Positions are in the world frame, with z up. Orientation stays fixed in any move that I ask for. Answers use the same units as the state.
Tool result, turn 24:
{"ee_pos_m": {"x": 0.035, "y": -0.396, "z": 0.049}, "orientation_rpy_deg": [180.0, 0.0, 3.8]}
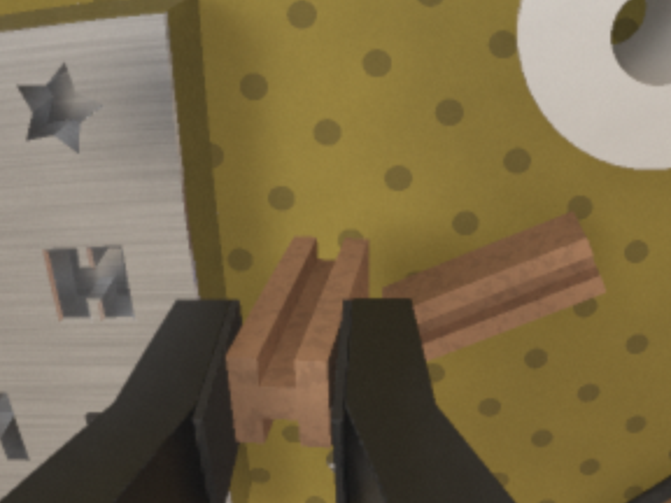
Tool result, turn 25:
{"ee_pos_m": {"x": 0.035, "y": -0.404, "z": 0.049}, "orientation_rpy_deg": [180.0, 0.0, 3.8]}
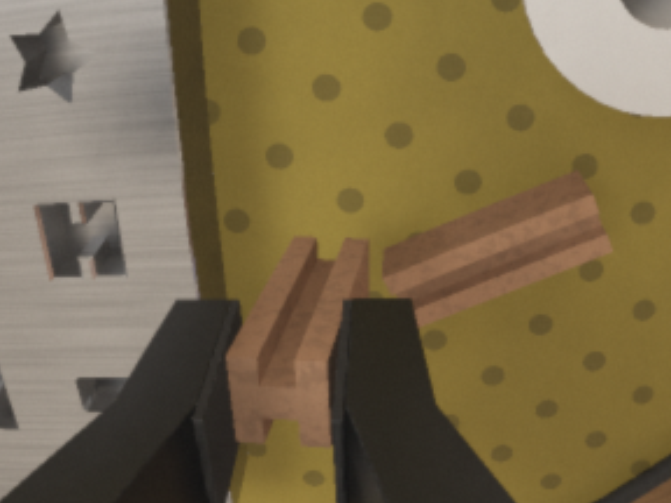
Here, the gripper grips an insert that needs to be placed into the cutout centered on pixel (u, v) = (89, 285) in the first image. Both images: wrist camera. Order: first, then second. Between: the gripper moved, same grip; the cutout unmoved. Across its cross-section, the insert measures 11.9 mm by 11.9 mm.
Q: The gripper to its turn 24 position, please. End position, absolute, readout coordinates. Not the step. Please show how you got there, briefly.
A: Now at {"x": 0.035, "y": -0.404, "z": 0.049}
Move by {"x": 0.000, "y": 0.008, "z": 0.000}
x: 0.035 + 0.000 = 0.035
y: -0.404 + 0.008 = -0.396
z: 0.049 + 0.000 = 0.049
Final answer: {"x": 0.035, "y": -0.396, "z": 0.049}
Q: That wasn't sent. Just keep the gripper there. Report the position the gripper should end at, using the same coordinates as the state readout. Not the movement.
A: {"x": 0.035, "y": -0.404, "z": 0.049}
